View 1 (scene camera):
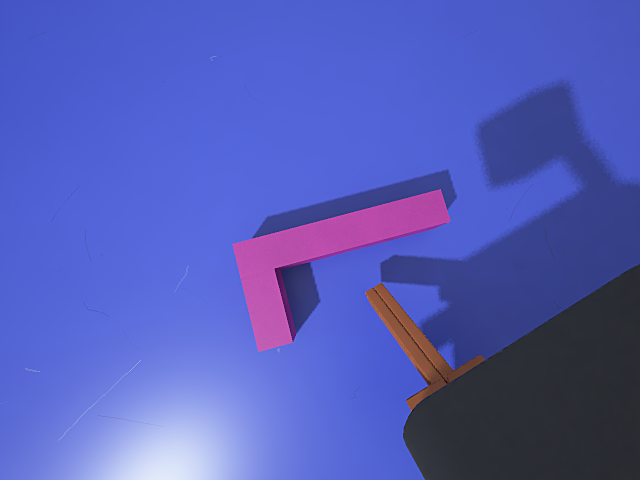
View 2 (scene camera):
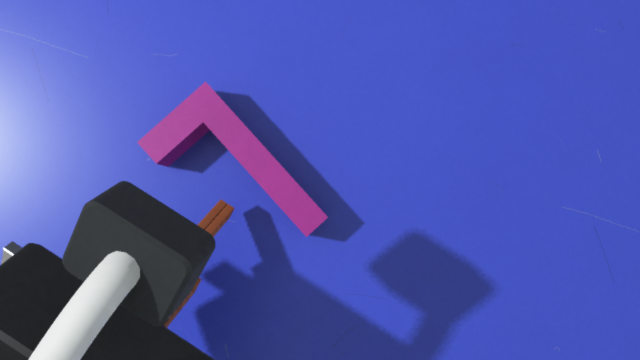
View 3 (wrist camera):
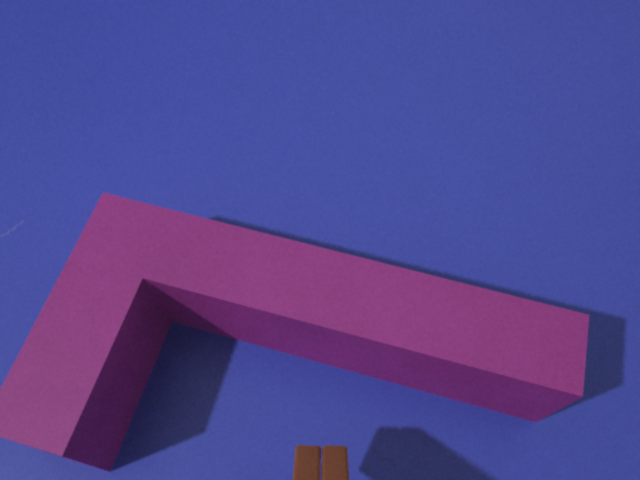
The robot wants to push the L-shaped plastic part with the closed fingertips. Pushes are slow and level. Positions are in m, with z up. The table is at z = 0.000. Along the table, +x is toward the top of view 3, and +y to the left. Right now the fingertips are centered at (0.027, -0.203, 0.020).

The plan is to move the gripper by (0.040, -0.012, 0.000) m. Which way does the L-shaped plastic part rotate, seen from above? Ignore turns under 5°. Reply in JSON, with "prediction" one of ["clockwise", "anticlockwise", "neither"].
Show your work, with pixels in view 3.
The push goes from (321, 466) to (372, 275).
In view 3, it goes mostly up.
The center of mass is at (265, 323). Projected to the push's height, it's at (263, 314).
The push's line passes right of the center of mass.
Pushing up, right of the center of mass, turns it counterclockwise.
Answer: {"prediction": "anticlockwise"}
